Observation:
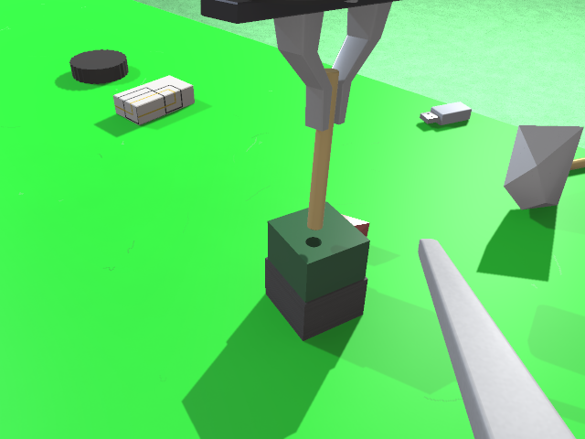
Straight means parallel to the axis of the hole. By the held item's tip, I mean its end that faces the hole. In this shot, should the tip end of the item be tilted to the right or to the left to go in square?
It should be tilted to the right.
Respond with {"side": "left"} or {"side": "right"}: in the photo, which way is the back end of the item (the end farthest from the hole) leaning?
{"side": "right"}
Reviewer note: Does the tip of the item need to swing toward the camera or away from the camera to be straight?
The tip needs to swing 7.8° away from the camera.
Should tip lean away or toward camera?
away
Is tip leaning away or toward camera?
toward
